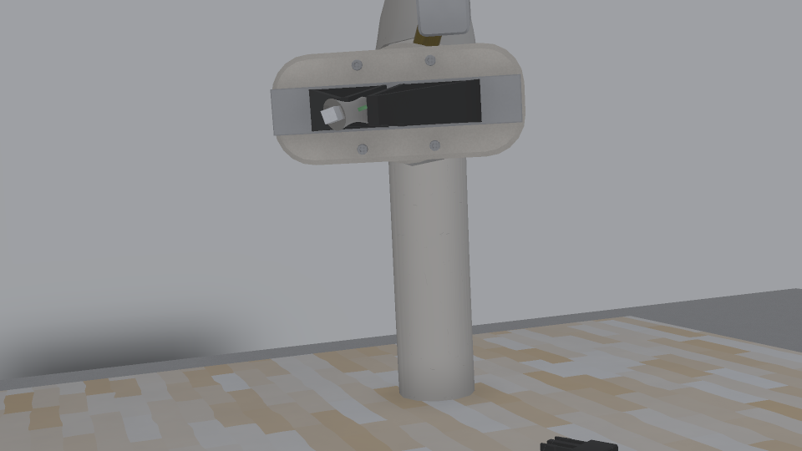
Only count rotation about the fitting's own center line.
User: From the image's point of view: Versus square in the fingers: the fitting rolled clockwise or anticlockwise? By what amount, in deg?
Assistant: 17° anticlockwise
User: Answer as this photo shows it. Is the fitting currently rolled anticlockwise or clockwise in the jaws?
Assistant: anticlockwise
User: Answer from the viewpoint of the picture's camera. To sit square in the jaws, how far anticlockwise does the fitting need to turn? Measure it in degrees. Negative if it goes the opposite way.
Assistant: -17
